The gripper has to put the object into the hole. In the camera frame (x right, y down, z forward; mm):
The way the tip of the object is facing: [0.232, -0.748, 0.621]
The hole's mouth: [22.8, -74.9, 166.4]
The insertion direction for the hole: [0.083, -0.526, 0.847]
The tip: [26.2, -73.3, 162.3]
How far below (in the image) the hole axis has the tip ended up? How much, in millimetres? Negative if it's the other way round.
-0.8
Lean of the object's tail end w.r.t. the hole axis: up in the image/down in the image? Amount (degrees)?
Down, 17.9°
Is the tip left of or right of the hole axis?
Right
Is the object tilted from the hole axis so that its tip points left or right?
Right
